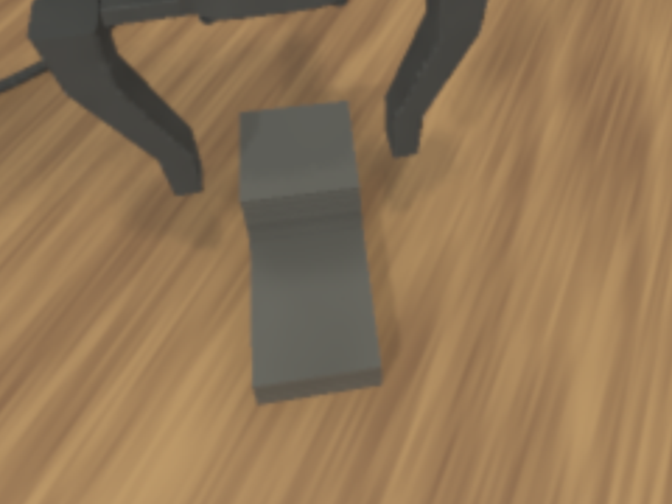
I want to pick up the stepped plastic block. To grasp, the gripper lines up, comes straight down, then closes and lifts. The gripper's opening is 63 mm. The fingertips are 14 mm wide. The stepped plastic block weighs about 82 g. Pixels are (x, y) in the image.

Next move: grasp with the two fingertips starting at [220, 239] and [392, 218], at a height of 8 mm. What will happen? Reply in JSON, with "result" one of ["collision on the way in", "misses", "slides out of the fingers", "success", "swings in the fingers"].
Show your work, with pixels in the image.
Way in: clear.
The fingers overlap it by 27 mm from their tips.
Width at the pads: 40 mm
Once gripped, the pads press on it head-on.
Weight: about 82 g
Center of mass: [305, 218], 2 mm horizontally from the middle of where it's gripped
The pads can hold that.
Answer: {"result": "success"}
